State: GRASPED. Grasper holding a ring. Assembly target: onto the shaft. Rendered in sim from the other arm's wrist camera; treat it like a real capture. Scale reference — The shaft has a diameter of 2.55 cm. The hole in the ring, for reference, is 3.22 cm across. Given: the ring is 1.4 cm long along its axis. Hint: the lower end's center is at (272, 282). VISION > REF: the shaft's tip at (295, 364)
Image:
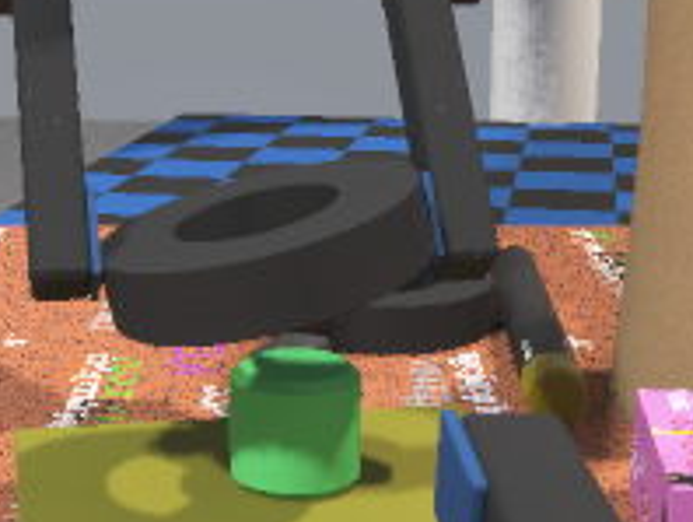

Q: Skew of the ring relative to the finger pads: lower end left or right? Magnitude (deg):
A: 14° right
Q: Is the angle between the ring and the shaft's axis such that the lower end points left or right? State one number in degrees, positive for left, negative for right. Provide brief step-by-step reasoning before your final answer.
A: Lower end at (272, 282)
10 mm back along its center line: (260, 232)
If it were straight, that would be at (272, 230)
The difference has a component of 12.4 px left
At about 5.31 px/mm, that's 12.4 / 5.31 = 2.3 mm
Its back end leans asin(2.3 / 10) = 13° that way, so its lower end points right
So: -13
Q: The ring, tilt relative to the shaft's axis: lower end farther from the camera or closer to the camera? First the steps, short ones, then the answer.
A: If it were straight, the ring would be seen about 76° from end-on
It's seen about 73° from end-on
Its back end leans 76 - 73 = 3° closer to the camera, so its lower end points farther from the camera
So: Farther
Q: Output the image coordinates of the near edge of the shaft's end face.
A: (296, 382)
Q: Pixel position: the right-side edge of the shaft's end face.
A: (351, 364)
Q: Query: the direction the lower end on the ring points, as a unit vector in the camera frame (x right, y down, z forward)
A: [0.25, 0.92, 0.32]
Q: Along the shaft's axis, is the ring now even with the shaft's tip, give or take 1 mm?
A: No
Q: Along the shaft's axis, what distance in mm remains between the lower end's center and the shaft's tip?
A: 15.9 mm
